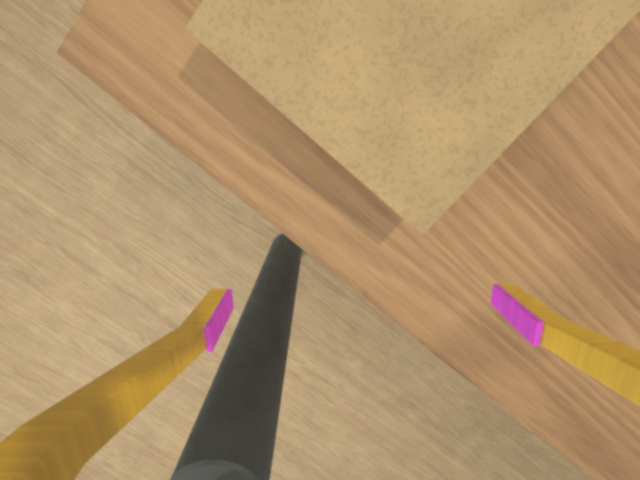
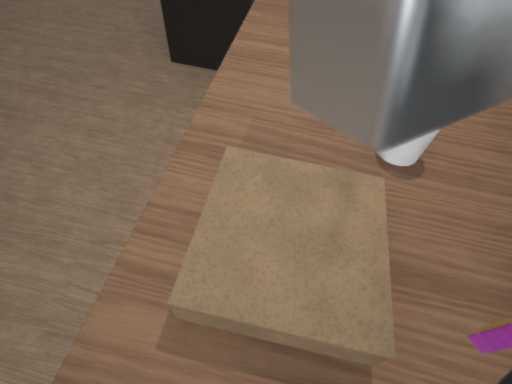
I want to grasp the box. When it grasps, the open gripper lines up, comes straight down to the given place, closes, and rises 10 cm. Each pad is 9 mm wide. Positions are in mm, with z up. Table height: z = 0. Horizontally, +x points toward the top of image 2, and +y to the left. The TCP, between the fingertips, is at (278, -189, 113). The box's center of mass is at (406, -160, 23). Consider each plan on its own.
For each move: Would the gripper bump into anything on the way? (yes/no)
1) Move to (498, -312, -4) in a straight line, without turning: yes
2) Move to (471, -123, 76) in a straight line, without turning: no
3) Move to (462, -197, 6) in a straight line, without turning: yes
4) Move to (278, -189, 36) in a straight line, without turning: no
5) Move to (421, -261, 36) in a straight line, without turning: yes
